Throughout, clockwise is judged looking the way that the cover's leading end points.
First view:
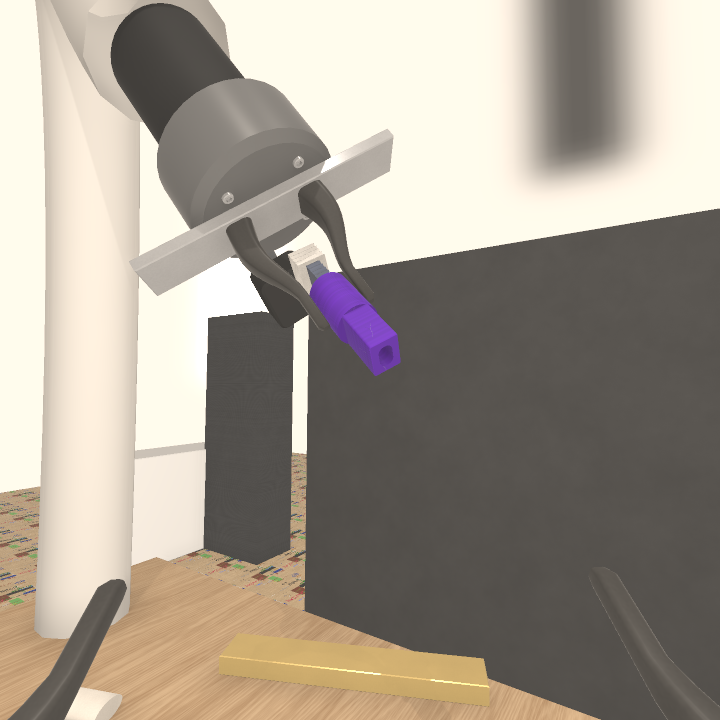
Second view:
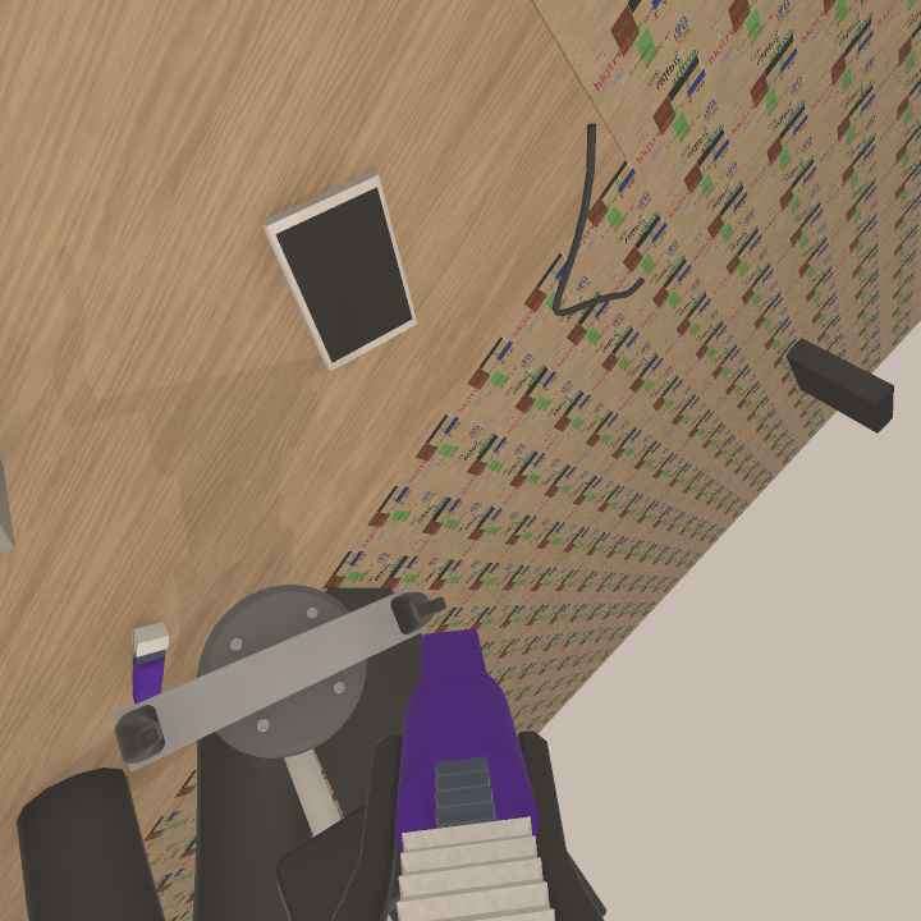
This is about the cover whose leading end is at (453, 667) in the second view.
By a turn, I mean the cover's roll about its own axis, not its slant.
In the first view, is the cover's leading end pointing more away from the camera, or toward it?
Toward
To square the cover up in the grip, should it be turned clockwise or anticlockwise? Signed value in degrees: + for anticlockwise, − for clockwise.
-5
